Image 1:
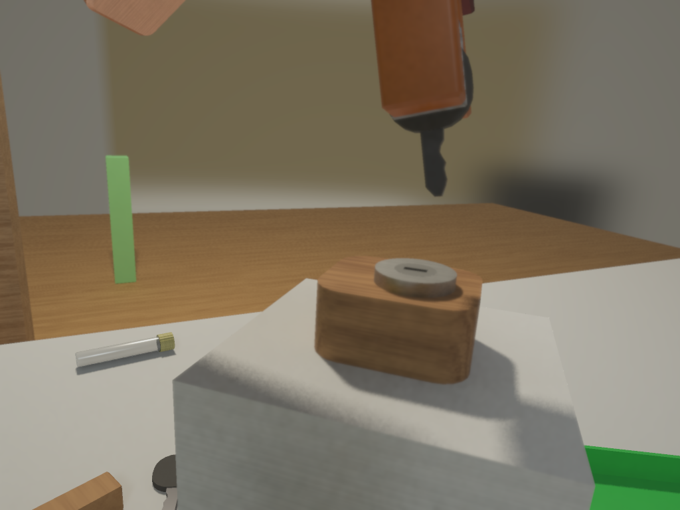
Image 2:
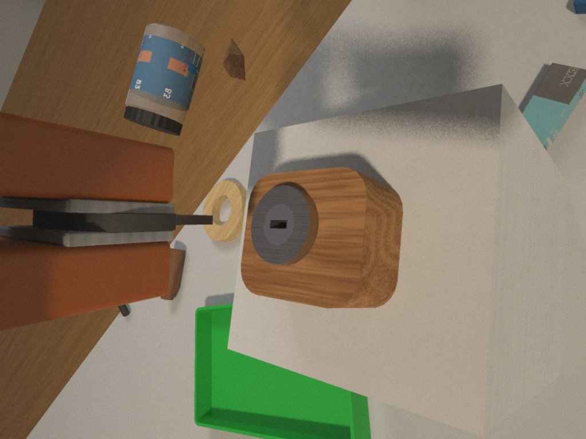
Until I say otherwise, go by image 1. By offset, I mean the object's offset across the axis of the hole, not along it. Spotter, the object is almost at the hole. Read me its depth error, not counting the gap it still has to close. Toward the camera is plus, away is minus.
-1.6 mm

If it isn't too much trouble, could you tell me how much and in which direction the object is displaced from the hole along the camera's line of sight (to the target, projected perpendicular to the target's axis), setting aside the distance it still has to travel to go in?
1.6 mm away from the camera

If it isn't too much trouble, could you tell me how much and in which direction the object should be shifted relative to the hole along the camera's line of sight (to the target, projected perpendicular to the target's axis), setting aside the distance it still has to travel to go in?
1.6 mm toward the camera

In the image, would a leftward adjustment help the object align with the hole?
Yes

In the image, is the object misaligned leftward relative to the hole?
No

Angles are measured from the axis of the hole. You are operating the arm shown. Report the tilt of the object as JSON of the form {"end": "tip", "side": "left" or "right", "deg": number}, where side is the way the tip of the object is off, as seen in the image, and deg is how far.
{"end": "tip", "side": "right", "deg": 12}

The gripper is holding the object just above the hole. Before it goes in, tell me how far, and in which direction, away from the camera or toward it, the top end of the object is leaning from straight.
10 degrees, away from the camera

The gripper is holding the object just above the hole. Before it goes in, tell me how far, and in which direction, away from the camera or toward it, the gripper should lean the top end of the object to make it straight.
10 degrees, toward the camera

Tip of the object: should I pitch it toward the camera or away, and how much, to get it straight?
Away, 10°
